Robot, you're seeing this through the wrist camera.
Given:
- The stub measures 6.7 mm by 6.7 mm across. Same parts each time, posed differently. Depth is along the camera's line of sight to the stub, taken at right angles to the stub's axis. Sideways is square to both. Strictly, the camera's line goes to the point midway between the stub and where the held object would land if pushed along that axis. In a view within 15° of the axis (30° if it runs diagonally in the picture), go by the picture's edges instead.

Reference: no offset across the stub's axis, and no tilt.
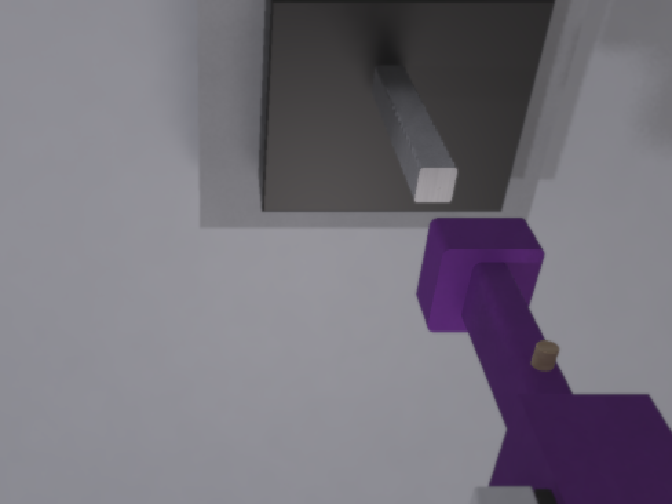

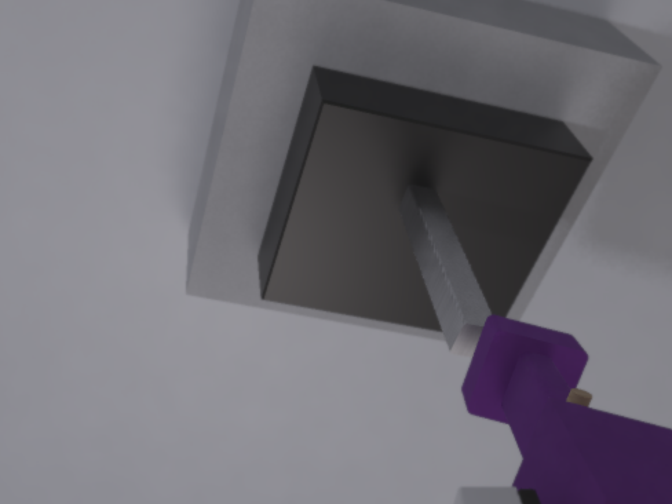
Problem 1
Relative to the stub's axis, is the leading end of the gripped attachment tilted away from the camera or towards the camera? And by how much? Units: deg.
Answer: away, 22°
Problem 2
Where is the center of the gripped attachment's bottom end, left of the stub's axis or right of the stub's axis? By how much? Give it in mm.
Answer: right, 4.8 mm
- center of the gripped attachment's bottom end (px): (516,364)
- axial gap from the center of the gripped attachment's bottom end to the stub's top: 7.2 mm

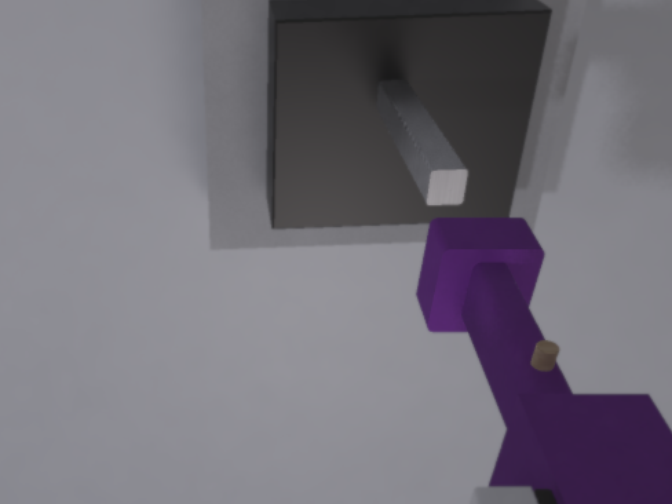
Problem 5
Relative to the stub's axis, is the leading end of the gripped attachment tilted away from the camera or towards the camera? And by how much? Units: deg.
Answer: towards, 2°
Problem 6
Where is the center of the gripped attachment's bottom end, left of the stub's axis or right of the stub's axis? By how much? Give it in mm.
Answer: left, 2.6 mm
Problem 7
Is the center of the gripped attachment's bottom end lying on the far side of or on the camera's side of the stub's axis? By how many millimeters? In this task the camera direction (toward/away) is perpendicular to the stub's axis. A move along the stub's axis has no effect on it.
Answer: camera's side, 1.9 mm
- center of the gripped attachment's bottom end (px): (468,258)
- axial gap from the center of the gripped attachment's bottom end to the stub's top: 26.8 mm

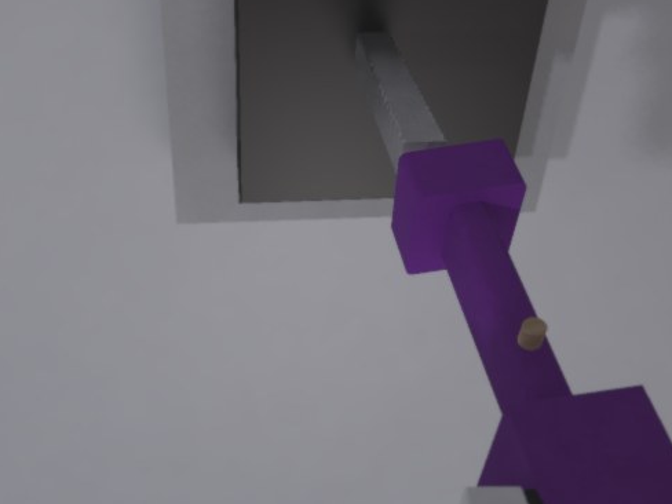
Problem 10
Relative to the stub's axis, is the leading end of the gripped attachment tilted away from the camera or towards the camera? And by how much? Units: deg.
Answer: towards, 15°
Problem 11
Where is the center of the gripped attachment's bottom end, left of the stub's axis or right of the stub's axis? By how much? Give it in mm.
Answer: right, 1.4 mm
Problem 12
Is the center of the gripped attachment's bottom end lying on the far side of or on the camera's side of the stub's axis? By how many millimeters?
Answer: camera's side, 0.6 mm
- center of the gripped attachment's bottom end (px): (444,185)
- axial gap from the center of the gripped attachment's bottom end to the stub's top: 10.2 mm

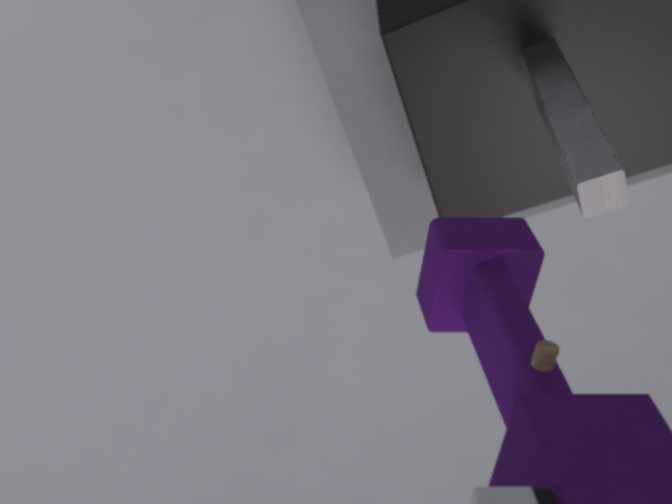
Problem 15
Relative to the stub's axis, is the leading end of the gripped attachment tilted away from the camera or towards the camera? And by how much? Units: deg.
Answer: 0°
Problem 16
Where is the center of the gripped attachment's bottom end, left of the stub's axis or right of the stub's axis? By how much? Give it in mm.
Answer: left, 20.8 mm
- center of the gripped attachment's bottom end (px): (468,258)
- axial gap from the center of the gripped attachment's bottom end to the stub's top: 6.9 mm

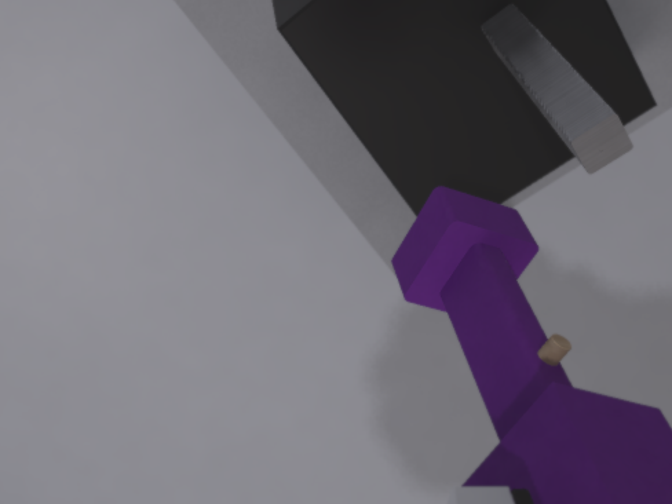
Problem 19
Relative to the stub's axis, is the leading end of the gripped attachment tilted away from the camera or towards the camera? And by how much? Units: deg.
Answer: towards, 5°
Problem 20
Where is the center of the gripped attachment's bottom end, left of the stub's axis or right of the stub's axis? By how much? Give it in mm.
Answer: left, 23.4 mm
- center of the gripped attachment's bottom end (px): (453,236)
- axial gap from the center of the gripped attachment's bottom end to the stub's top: 1.2 mm

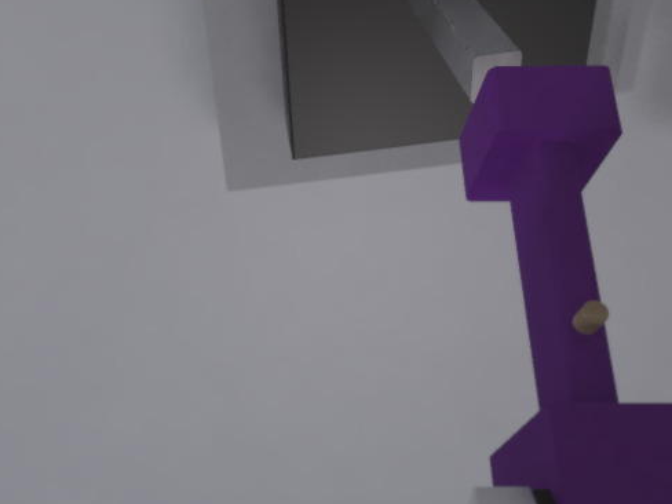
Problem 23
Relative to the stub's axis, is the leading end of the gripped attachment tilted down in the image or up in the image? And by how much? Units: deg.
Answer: up, 29°
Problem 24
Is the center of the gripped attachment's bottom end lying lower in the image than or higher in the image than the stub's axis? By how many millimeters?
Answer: higher, 1.9 mm
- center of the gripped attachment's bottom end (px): (529,105)
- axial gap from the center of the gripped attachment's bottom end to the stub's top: 15.2 mm

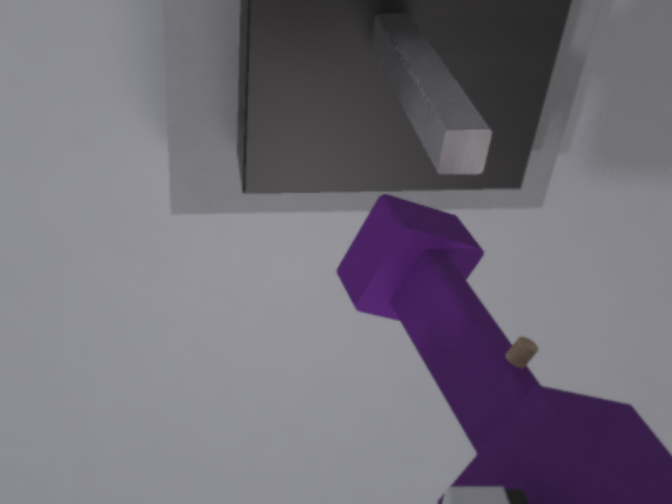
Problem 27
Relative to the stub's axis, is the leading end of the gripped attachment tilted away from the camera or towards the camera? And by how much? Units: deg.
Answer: towards, 7°
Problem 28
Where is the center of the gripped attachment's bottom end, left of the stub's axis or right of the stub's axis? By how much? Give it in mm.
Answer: left, 14.1 mm
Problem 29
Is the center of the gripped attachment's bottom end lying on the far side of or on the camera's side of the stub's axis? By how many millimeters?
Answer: far side, 7.7 mm
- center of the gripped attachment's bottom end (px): (395,244)
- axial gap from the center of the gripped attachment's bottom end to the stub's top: 1.4 mm
